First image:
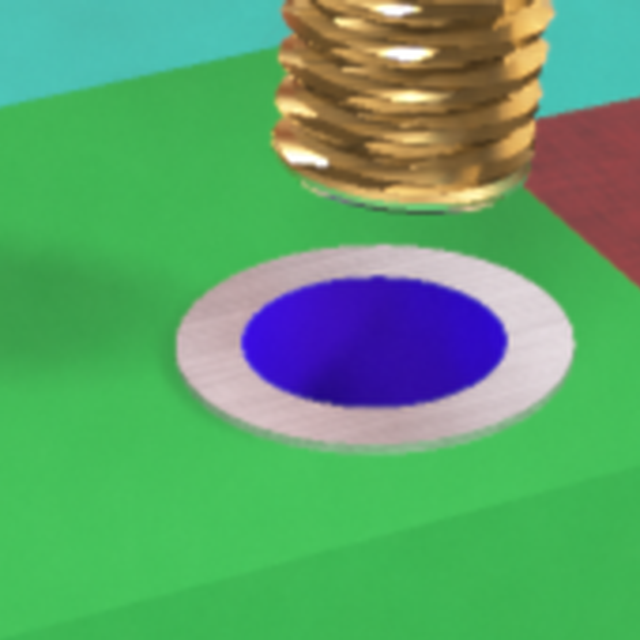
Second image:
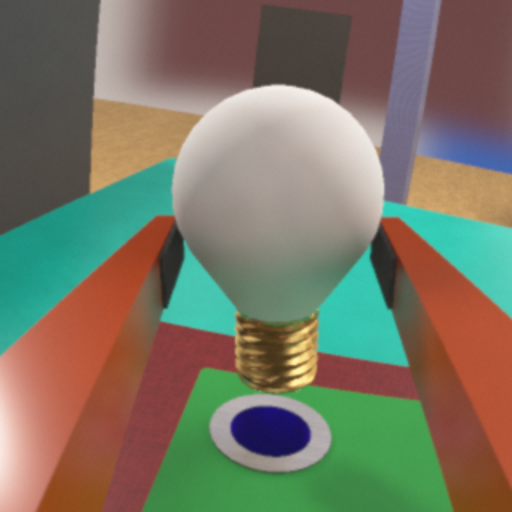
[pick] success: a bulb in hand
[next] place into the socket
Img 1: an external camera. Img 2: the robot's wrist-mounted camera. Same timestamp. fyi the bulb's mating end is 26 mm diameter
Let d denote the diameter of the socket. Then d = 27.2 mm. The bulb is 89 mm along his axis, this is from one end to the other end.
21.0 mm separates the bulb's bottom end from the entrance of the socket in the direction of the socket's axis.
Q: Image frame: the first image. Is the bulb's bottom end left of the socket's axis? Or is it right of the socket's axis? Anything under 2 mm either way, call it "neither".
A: Right
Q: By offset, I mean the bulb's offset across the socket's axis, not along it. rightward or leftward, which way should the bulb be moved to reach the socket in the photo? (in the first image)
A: leftward
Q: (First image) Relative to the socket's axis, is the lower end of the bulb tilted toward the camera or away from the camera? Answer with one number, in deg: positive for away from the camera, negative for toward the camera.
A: -3.6
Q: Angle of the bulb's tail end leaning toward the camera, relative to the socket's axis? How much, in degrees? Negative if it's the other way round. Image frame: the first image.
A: -3.6
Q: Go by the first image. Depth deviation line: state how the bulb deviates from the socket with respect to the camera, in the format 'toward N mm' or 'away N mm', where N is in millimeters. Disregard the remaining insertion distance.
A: toward 2.7 mm
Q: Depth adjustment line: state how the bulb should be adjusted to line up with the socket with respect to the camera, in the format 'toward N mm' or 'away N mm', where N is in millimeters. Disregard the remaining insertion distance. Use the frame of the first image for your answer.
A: away 2.7 mm
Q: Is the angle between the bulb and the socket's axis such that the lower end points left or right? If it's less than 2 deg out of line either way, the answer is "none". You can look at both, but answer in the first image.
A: Left
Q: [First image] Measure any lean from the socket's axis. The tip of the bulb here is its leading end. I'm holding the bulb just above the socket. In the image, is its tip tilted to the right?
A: No
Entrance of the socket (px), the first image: (374, 340)
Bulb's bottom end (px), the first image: (401, 163)
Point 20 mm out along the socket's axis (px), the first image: (374, 160)
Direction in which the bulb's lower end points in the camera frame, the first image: [-0.07, 0.81, 0.57]
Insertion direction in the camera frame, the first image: [0.02, 0.78, 0.62]
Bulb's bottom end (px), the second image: (276, 372)
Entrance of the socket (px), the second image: (270, 430)
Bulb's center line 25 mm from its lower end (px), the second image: (277, 303)
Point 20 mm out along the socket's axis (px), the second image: (278, 381)
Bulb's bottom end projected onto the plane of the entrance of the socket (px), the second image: (268, 423)
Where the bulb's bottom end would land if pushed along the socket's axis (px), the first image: (400, 353)
